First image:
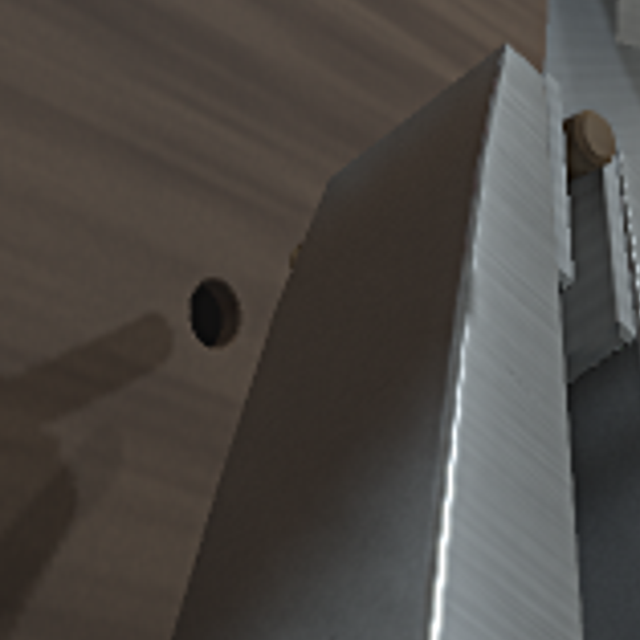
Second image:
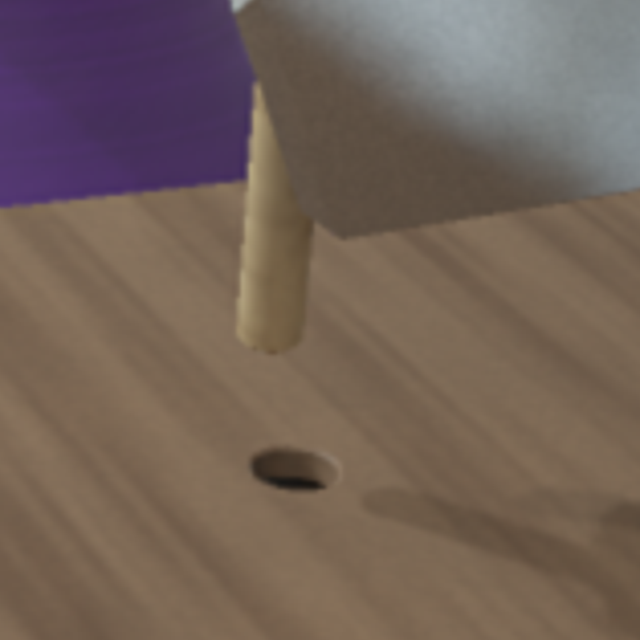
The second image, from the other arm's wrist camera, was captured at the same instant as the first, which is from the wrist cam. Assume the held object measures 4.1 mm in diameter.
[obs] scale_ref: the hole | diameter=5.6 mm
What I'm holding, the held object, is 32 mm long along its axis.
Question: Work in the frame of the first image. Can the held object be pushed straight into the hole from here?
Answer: No. Swing the held object's tail end 9° down in the image and 6° away from the camera, pivoting on its tip. Shift the held object 2.1 mm down in the image and 1.5 mm towards the camera. Then push it straight in.
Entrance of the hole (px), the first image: (215, 314)
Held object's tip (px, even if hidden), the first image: (306, 269)
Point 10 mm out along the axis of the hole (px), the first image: (305, 296)
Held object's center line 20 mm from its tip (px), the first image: (479, 190)
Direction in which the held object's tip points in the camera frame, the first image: [-0.70, 0.38, 0.60]
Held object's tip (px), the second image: (269, 338)
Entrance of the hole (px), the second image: (295, 468)
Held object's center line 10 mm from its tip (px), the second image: (281, 204)
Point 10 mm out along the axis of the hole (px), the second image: (309, 326)
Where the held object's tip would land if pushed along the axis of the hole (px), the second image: (257, 470)
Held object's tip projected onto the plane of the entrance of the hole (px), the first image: (223, 286)
